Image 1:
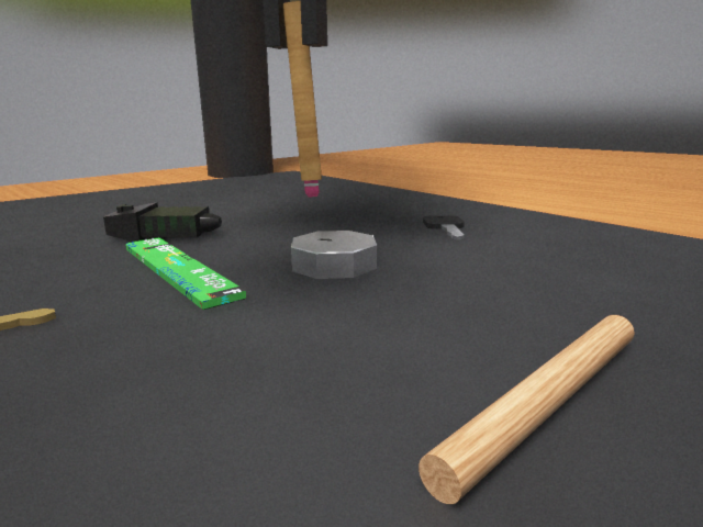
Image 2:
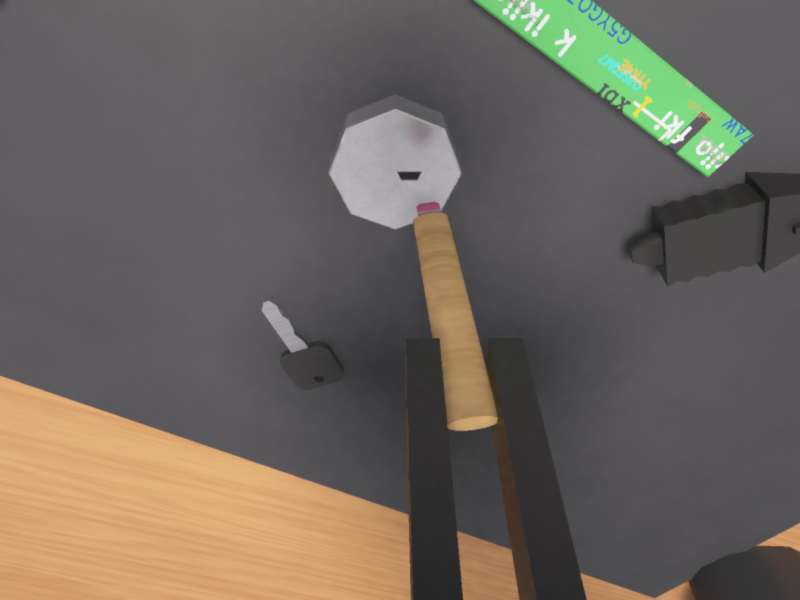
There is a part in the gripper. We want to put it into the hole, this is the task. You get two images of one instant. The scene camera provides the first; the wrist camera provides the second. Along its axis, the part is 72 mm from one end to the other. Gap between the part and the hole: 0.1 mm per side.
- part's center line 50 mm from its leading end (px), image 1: (300, 66)
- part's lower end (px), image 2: (427, 204)

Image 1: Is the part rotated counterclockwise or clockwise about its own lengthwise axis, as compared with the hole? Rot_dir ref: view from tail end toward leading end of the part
counterclockwise

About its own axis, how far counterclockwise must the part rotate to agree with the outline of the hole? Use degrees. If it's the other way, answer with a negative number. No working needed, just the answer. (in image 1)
-8
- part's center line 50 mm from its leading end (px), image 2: (454, 334)

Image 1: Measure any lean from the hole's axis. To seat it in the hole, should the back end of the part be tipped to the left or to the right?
right

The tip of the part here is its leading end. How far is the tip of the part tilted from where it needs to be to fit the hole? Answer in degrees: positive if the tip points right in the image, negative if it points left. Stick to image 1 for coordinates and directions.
+3°

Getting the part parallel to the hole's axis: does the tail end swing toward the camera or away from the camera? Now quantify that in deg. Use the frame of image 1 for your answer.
0°
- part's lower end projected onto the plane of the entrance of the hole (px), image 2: (424, 171)
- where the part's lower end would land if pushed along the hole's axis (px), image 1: (314, 239)
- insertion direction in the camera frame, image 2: [-0.01, -0.63, 0.77]
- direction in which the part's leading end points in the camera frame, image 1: [0.07, 0.95, 0.30]
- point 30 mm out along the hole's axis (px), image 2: (412, 234)
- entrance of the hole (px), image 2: (409, 175)
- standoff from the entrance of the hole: 18.4 mm
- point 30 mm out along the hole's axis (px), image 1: (323, 167)
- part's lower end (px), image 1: (313, 196)
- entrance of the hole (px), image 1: (325, 239)

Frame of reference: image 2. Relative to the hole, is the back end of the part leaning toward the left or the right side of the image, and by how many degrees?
Toward the right side, 3 degrees

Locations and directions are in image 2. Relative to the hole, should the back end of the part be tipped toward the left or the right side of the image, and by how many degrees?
Toward the left side, 3 degrees
